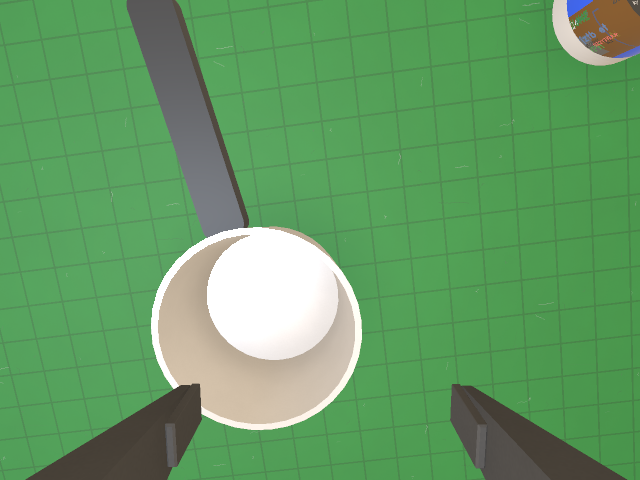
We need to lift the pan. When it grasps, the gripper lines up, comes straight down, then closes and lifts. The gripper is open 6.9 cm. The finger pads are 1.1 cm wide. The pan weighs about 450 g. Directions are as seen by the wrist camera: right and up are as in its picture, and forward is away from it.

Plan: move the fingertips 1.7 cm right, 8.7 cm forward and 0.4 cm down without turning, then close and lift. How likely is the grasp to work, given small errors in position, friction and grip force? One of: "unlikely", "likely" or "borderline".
unlikely
